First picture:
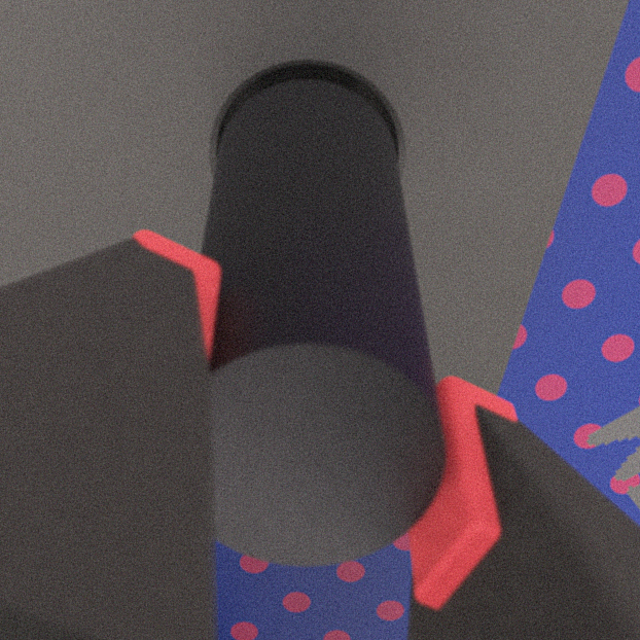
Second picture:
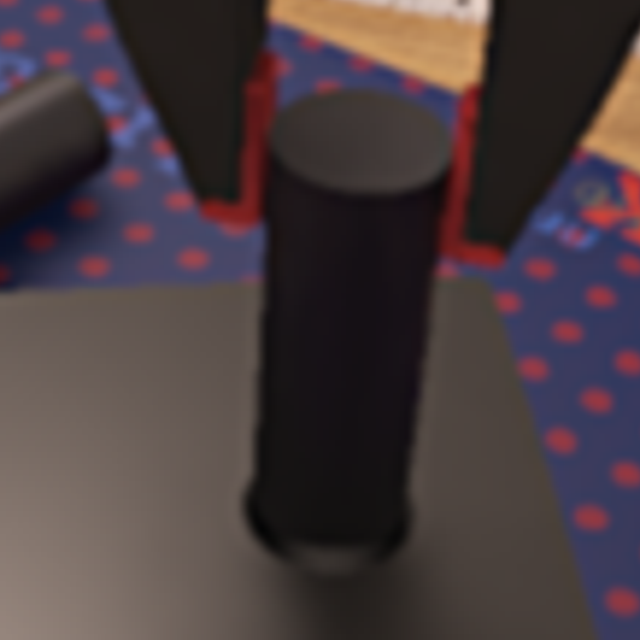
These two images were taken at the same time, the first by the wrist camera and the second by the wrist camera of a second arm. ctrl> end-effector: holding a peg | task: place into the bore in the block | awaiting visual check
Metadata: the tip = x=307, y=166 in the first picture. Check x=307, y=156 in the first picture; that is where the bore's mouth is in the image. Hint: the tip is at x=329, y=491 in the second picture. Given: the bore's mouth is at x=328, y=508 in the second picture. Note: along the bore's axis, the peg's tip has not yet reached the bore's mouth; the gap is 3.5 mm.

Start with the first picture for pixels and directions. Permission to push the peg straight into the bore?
Yes. It's lined up and straight, so slide it straight in.
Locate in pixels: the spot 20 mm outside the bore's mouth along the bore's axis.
x=307, y=221
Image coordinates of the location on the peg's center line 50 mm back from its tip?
x=307, y=374
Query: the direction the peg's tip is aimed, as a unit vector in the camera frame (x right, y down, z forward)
[-0.02, -0.53, 0.85]
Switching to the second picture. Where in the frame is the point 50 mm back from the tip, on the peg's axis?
x=354, y=222
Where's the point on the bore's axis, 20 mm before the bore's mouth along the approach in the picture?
x=338, y=410
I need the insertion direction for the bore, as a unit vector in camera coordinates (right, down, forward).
[0.03, 0.64, 0.77]
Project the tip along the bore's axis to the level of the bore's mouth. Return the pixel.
x=327, y=508
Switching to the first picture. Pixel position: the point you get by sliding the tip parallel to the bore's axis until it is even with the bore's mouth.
x=307, y=156
